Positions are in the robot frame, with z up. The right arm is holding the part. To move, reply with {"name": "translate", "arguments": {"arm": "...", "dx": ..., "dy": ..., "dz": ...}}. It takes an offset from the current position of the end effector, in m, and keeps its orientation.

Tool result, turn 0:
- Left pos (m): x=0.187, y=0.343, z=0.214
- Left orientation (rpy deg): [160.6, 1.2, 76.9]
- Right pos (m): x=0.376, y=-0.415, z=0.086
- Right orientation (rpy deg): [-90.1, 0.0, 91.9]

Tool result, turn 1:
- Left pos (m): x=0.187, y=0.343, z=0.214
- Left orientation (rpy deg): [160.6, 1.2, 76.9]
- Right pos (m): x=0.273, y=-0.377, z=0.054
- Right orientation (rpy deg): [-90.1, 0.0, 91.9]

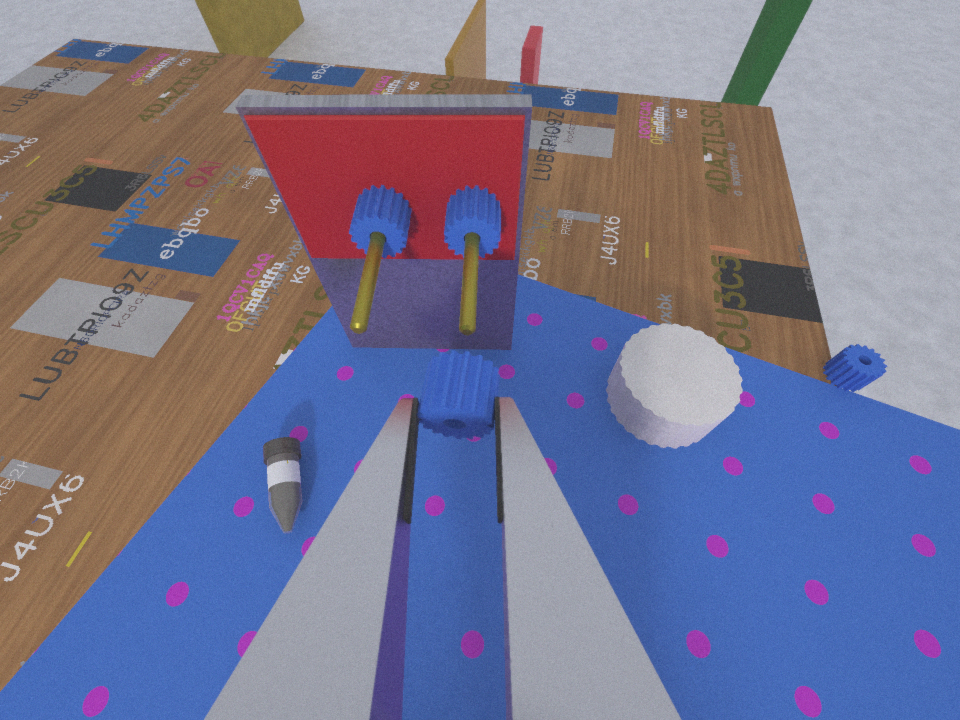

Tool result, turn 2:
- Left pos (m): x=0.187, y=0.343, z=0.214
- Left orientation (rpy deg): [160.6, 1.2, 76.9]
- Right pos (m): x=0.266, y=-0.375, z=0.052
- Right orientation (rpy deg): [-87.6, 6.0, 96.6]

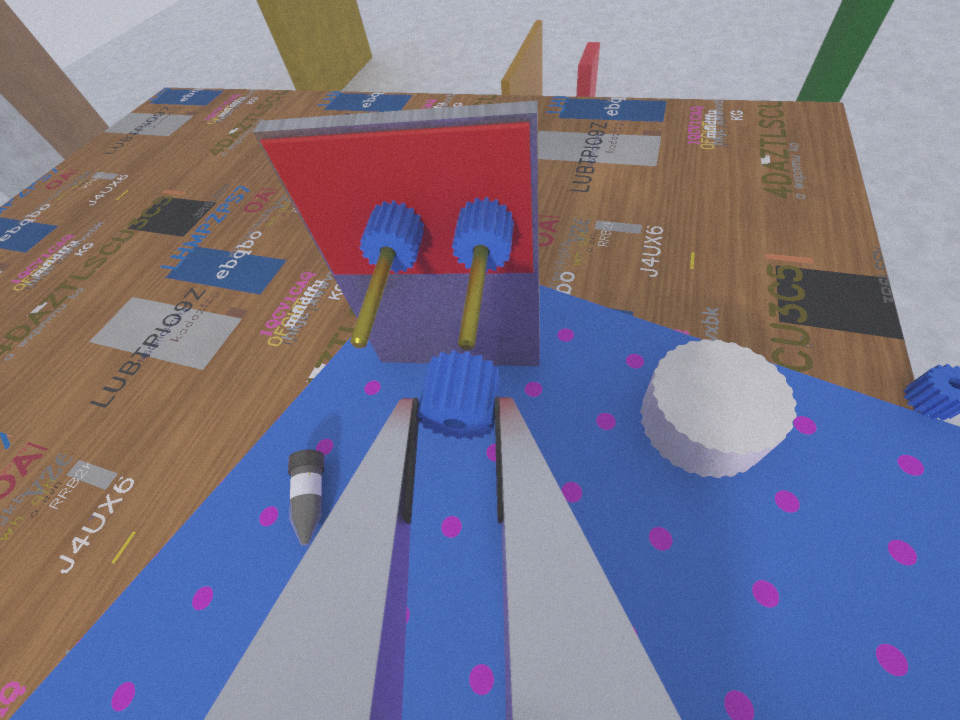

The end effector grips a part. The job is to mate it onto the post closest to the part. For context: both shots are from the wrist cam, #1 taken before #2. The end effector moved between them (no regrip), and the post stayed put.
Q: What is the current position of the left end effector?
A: x=0.187, y=0.343, z=0.214
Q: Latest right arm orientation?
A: [-87.6, 6.0, 96.6]
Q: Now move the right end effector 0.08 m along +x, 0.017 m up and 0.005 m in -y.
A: {"name": "translate", "arguments": {"arm": "right", "dx": 0.080, "dy": -0.005, "dz": 0.017}}
